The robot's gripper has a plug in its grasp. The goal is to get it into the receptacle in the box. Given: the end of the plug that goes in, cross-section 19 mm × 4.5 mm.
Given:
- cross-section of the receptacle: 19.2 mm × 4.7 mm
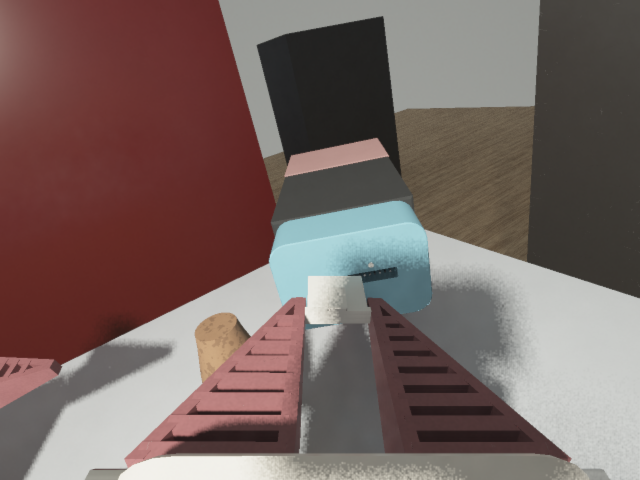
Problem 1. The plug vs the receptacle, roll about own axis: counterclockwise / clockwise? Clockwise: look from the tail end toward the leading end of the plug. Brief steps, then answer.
Across its leading end, its midline runs from x=308, y=280 to x=360, y=280
Matched to the receptacle, that would run from x=308, y=285 to x=360, y=275
So it's rolled about 12° clockwise
Answer: clockwise
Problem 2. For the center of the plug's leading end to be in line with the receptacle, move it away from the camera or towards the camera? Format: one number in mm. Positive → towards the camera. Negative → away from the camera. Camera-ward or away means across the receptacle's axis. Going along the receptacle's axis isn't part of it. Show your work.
Leading end at x=334, y=280, receptacle at x=372, y=276
Gap along the axis ≈ 8.0 mm
Pushed straight in, it lands at x=334, y=269
Its miss has a component of 12.1 px towards the camera
Scale that way ≈ 2.24 px/mm
Offset = 12.1 / 2.24 = 5.4 mm
Answer: -5.4
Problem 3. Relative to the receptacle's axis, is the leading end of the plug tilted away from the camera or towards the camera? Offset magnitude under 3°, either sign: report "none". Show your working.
Leading end at x=334, y=280
20 mm back along its center line: x=337, y=317
If it were straight, that would be at x=336, y=315
The difference has a component of 1.6 px away from the camera
At about 2.58 px/mm, that's 1.6 / 2.58 = 0.6 mm
Its tail end leans asin(0.6 / 20) = 2° that way, so its leading end points towards the camera
Answer: none
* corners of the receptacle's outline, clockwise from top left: x=347, y=275, x=397, y=266, x=398, y=276, x=349, y=285
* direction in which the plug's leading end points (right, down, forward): [-0.03, -0.47, 0.88]
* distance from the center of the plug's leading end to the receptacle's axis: 15.2 mm
